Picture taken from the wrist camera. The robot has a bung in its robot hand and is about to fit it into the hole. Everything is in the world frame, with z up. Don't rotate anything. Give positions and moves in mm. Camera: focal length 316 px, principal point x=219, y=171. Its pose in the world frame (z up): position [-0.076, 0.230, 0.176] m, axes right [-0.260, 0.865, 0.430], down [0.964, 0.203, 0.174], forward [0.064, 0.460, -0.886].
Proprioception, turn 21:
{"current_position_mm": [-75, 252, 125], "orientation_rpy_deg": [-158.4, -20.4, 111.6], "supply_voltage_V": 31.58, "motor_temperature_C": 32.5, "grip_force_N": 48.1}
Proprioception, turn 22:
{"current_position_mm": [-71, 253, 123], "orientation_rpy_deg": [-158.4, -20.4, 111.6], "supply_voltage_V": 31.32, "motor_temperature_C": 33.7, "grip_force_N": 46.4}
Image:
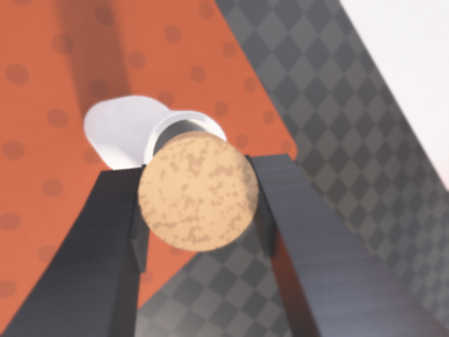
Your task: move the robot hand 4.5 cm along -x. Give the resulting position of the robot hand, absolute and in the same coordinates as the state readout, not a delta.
[-116, 253, 123]
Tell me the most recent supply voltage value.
31.32 V
